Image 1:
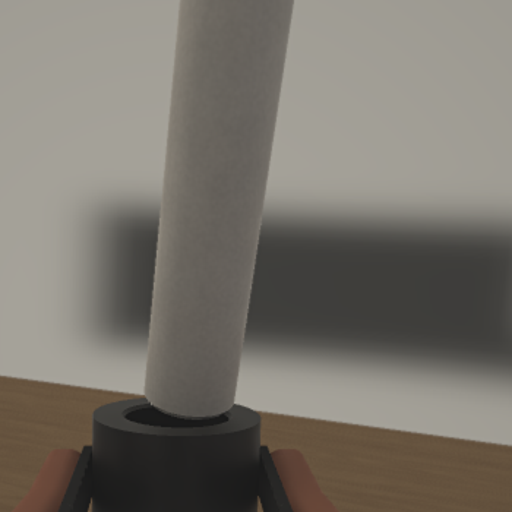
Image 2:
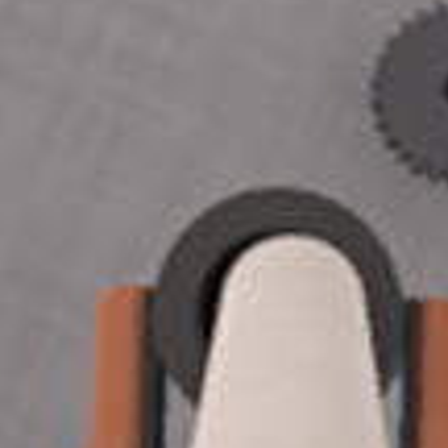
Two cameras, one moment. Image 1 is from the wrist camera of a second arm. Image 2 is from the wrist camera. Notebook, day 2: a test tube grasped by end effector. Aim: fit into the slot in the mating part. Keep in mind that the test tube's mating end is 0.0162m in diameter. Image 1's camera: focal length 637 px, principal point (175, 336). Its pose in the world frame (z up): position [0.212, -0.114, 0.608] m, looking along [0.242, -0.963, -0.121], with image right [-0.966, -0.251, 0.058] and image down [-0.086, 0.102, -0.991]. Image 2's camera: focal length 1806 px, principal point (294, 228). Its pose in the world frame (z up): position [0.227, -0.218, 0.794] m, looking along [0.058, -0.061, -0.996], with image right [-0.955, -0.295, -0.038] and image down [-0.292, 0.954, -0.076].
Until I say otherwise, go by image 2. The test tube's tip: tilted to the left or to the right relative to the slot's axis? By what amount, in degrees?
4° left
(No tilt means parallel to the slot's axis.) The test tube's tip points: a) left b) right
a
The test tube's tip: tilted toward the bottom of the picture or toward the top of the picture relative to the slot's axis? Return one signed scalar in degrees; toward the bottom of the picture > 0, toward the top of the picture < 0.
-15
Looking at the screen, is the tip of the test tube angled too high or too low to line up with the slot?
Too high
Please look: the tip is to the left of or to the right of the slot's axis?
Right
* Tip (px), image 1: (188, 399)
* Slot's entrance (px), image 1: (176, 413)
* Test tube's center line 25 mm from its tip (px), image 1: (204, 264)
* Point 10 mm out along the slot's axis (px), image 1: (178, 358)
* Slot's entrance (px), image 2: (277, 312)
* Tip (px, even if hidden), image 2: (293, 304)
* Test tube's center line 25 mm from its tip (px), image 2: (292, 356)
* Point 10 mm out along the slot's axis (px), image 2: (269, 308)
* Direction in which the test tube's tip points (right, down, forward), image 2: [0.00, -0.17, 0.98]
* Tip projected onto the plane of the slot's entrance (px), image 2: (294, 305)
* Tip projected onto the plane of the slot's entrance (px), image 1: (188, 413)
